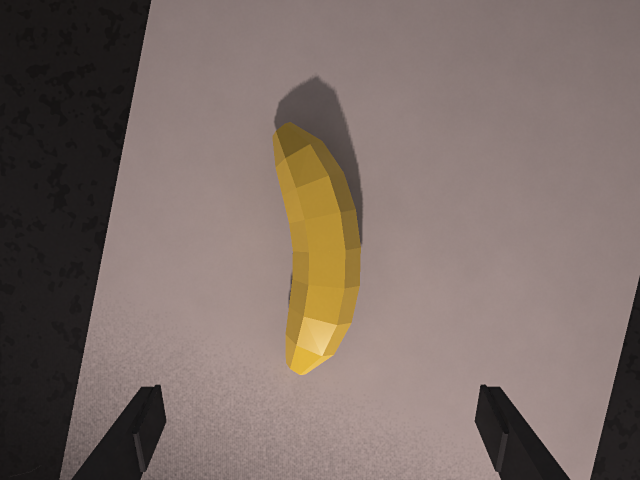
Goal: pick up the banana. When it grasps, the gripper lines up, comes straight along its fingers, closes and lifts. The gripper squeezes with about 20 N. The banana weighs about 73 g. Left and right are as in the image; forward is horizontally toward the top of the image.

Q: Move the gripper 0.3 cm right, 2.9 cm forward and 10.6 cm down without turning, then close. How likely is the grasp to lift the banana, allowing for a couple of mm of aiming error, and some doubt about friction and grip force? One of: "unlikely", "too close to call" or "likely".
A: too close to call
